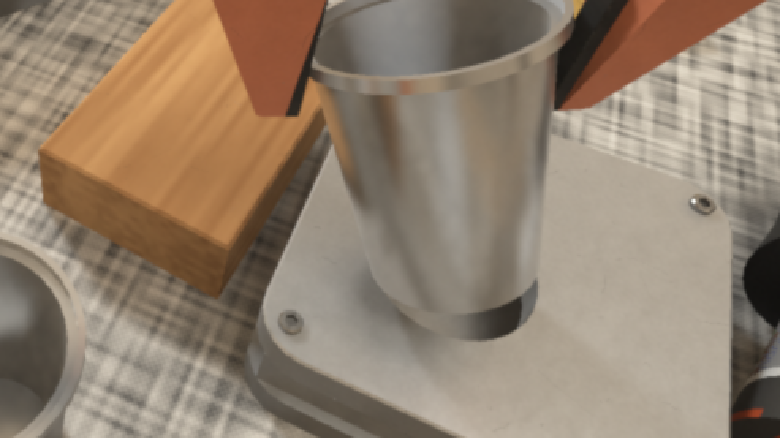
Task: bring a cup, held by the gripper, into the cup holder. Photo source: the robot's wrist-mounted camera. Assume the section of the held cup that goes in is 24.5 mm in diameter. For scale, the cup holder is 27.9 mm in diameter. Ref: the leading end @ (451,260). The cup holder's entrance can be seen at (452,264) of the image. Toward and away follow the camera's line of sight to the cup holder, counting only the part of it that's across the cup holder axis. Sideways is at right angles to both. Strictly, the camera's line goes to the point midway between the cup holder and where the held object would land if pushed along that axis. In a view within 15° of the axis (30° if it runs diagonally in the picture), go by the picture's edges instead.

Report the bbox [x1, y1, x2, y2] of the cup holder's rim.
[369, 198, 538, 340]

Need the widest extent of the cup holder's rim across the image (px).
179

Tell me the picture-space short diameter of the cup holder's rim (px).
129

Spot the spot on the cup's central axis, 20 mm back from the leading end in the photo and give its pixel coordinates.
(439,152)

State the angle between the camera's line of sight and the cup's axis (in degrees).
51

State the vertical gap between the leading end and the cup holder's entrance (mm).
10

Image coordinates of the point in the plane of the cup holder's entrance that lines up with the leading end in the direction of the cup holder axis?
(431,289)

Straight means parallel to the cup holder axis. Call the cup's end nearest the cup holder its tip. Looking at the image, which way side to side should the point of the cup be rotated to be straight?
Left

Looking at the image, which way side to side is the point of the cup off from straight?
Right

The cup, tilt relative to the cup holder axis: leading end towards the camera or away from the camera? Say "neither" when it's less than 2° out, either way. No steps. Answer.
towards

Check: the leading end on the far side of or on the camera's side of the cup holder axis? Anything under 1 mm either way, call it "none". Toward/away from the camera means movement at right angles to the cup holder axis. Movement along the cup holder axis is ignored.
camera's side

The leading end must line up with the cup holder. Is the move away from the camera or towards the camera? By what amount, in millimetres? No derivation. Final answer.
7 mm away
